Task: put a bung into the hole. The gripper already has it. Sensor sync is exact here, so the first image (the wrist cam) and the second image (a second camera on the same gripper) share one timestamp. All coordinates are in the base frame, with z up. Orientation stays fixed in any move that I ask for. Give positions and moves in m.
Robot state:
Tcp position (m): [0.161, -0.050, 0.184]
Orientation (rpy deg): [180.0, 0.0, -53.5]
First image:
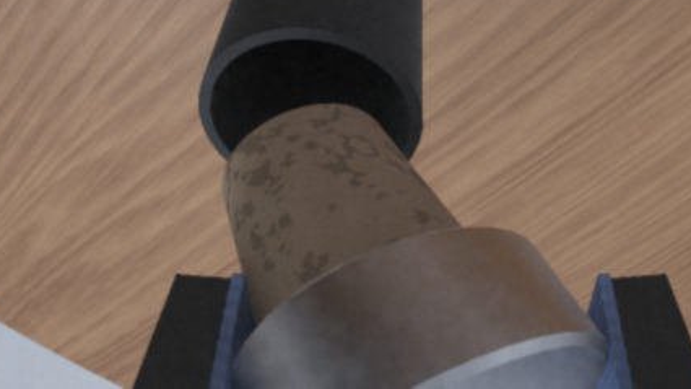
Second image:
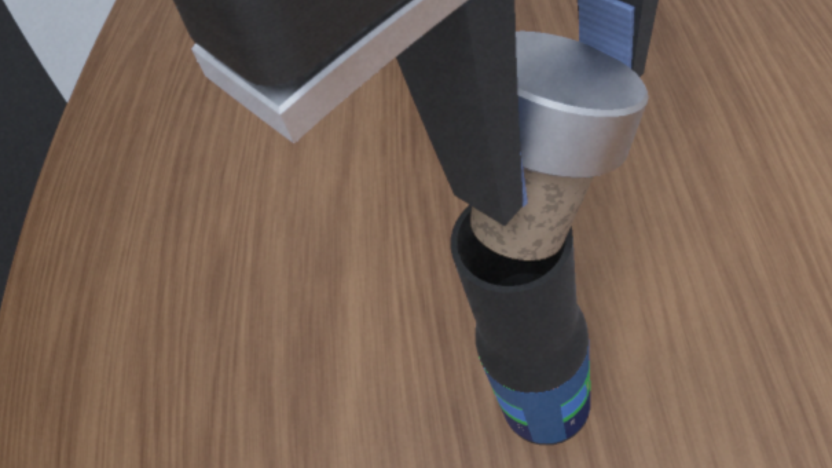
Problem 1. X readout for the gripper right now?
0.161
